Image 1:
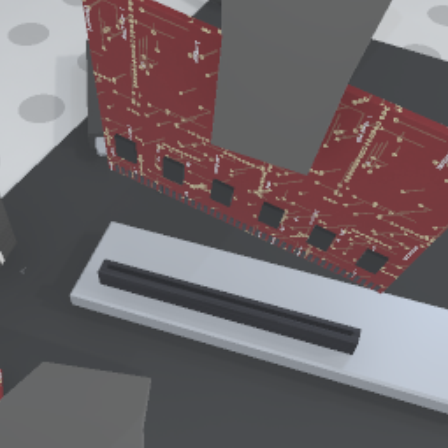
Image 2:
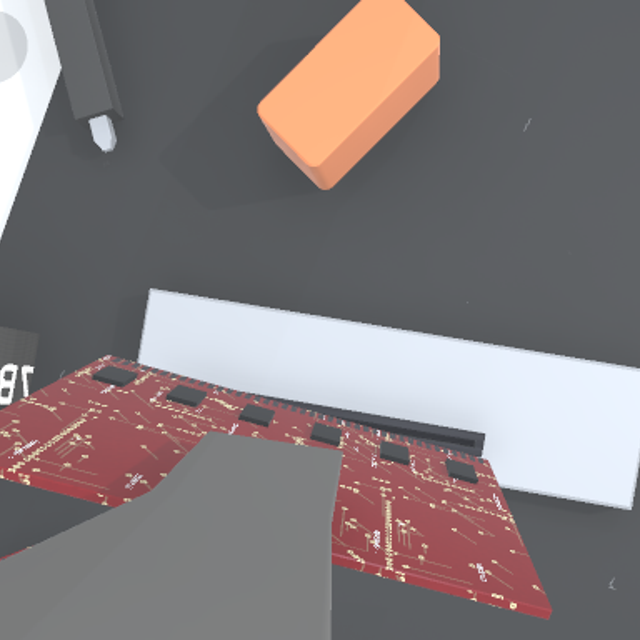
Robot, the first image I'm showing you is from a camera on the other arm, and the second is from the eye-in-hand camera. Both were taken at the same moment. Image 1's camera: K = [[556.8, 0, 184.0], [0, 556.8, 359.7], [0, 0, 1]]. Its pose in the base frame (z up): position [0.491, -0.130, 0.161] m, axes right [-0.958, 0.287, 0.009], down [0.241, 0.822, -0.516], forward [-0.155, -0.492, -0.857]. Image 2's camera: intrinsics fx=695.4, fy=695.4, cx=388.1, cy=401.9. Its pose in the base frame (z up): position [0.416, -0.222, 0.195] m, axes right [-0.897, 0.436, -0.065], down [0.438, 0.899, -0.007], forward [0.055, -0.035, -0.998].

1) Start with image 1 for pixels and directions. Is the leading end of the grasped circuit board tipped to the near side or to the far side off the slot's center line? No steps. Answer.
Far side

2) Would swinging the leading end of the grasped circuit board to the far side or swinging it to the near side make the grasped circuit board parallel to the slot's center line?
Near side

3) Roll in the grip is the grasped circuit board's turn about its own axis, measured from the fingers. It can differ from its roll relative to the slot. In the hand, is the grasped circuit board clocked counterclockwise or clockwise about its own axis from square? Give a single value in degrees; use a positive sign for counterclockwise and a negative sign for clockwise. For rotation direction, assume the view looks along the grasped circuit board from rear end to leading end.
-7

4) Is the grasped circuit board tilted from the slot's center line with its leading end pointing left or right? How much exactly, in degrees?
4° left

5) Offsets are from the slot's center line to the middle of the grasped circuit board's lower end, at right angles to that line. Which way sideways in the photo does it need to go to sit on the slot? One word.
left

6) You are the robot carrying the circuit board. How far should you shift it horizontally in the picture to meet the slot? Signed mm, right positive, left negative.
-3 mm

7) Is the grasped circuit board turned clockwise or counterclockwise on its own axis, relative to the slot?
Clockwise

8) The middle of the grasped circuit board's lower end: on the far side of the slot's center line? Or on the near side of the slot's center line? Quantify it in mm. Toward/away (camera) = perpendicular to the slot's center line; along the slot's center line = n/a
1 mm to the far side
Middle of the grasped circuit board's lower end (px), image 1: x=243, y=227
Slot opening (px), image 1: x=225, y=298
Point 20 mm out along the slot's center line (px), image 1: x=230, y=258
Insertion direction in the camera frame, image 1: [-0.01, 0.52, 0.86]
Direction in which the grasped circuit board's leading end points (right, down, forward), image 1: [-0.04, 0.26, 0.97]
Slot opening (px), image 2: x=314, y=416
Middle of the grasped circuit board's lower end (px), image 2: x=301, y=411
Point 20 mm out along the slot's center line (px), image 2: x=300, y=417
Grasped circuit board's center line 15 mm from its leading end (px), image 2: x=292, y=432
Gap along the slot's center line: 32 mm
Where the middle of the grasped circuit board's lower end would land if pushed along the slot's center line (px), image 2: x=324, y=411
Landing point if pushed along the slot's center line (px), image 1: x=233, y=296

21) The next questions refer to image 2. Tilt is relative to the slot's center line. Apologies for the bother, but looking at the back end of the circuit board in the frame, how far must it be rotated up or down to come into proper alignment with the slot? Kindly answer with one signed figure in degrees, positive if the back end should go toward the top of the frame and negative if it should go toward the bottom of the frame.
+16°

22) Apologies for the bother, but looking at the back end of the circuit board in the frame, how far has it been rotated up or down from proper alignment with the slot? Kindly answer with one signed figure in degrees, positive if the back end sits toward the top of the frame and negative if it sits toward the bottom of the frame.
-16°

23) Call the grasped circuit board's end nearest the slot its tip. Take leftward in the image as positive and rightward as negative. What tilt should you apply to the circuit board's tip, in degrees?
-4°

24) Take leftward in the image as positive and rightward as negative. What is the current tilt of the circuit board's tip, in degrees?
4°
